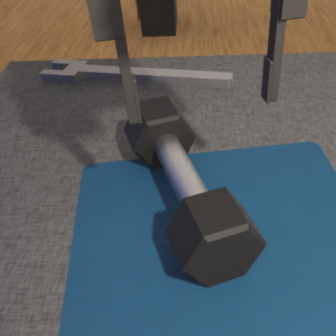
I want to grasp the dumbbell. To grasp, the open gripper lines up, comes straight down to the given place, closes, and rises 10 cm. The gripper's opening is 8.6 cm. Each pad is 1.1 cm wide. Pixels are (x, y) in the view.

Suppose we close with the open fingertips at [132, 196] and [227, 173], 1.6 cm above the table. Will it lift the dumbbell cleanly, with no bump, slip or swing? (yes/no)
yes
